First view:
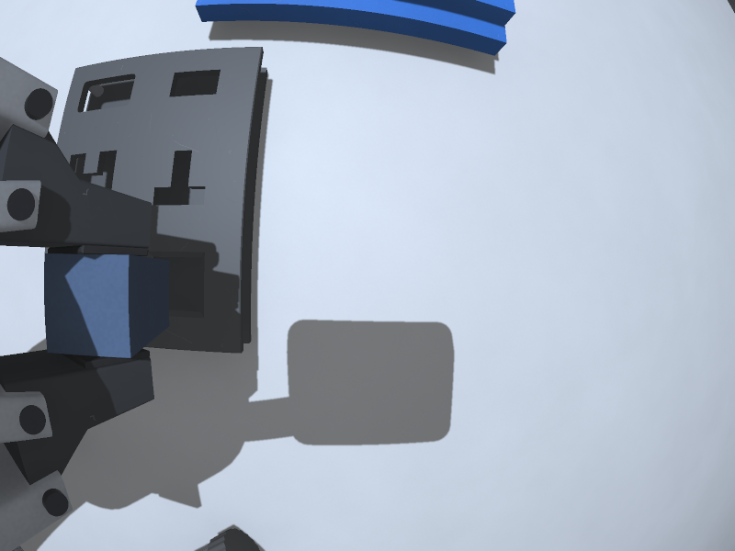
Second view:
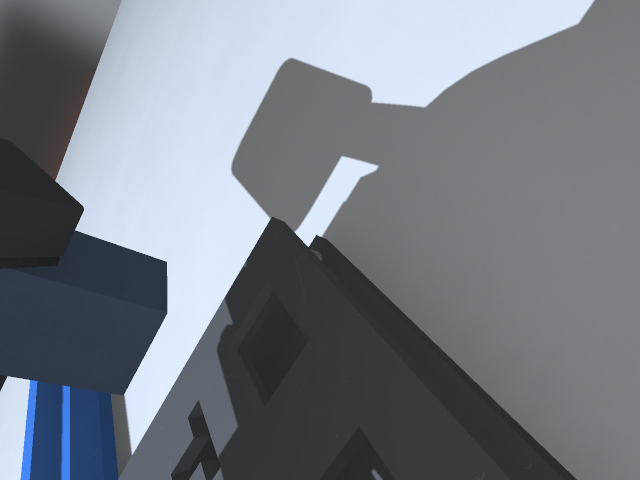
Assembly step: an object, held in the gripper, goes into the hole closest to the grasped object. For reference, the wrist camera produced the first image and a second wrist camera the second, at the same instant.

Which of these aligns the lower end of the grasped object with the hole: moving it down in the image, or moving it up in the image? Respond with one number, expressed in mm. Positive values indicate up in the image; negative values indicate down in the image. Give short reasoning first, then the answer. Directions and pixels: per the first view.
Tip at (138, 292), hole at (174, 284)
Gap along the axis ≈ 27.2 mm
Pushed straight in, it lands at (174, 287)
Its miss has a component of 3.0 px down in the image
Scale that way ≈ 2.97 px/mm
Offset = 3.0 / 2.97 = 1.0 mm
=> 1.0

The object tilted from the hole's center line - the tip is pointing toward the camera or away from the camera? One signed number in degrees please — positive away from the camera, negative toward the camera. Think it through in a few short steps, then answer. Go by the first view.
If it were straight, the object would be seen about 28° from end-on
It's seen about 16° from end-on
Its tail end leans 28 - 16 = 12° toward the camera, so its tip points away from the camera
=> 12
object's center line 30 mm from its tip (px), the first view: (98, 302)
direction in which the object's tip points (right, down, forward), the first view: [-0.34, -0.01, 0.94]
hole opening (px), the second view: (263, 345)
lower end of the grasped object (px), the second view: (147, 323)
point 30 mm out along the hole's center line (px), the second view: (129, 325)
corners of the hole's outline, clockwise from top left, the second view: (267, 289), (301, 340), (258, 406), (231, 348)
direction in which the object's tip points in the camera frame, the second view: [0.80, 0.36, 0.48]
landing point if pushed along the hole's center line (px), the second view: (265, 341)
